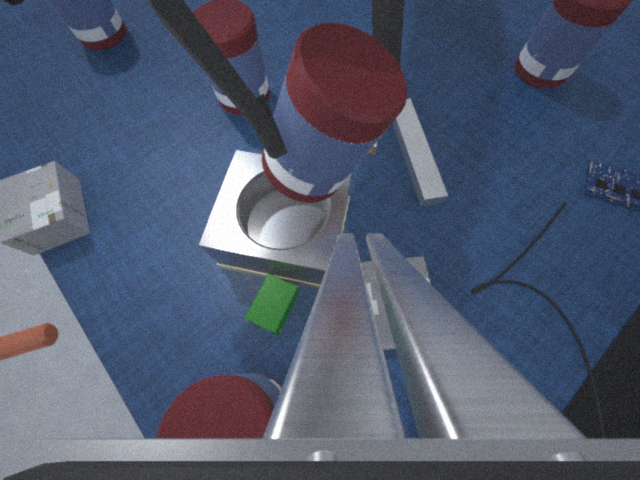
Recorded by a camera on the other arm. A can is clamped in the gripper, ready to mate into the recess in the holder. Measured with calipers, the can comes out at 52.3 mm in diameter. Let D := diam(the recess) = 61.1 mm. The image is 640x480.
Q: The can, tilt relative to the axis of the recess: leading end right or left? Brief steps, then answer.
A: Leading end at (302, 166)
50 mm back along its center line: (332, 111)
If it were straight, that would be at (294, 104)
The difference has a component of 35.9 px right
At about 2.05 px/mm, that's 35.9 / 2.05 = 17.5 mm
Its tail end leans asin(17.5 / 50) = 20° that way, so its leading end points left
Answer: Left
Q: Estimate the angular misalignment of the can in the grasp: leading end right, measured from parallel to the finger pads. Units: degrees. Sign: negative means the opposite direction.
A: -18
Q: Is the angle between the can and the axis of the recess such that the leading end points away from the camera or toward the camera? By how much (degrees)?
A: Away, 6°
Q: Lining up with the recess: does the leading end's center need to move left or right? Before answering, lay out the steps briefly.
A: Leading end at (302, 166), recess at (283, 205)
Gap along the axis ≈ 22.3 mm
Pushed straight in, it lands at (304, 186)
Its miss has a component of 25.0 px right
Scale that way ≈ 1.45 px/mm
Offset = 25.0 / 1.45 = 17.2 mm
Answer: Left
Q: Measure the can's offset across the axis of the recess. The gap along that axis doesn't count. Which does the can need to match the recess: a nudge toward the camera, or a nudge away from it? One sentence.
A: It needs a nudge toward the camera.
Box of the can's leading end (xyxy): [264, 134, 337, 201]
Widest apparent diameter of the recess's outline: 90 px
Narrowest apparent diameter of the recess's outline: 78 px
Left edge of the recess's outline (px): (238, 213)
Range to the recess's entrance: 21.2 cm
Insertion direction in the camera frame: [0.02, 0.39, 0.92]
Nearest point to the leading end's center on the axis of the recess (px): (278, 188)
